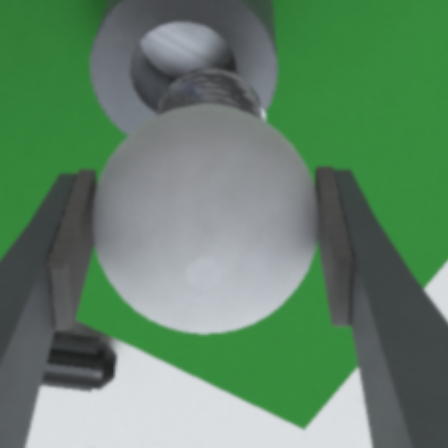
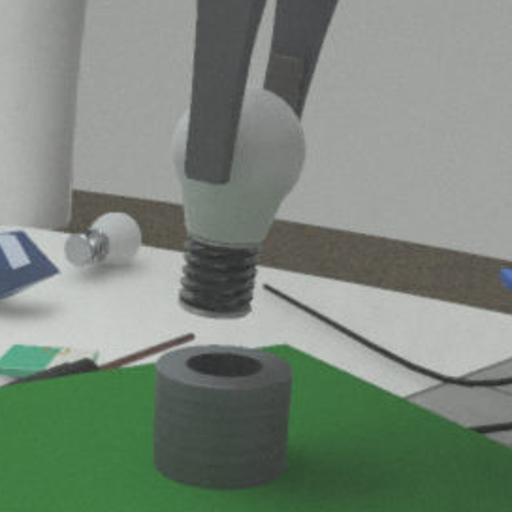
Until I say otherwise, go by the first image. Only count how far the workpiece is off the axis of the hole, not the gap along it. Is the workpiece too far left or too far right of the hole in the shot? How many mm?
Right, 5.2 mm
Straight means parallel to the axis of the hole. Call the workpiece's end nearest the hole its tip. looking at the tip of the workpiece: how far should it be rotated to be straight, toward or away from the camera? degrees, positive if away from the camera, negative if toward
-5°
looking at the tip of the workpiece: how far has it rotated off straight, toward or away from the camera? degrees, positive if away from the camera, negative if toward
+5°
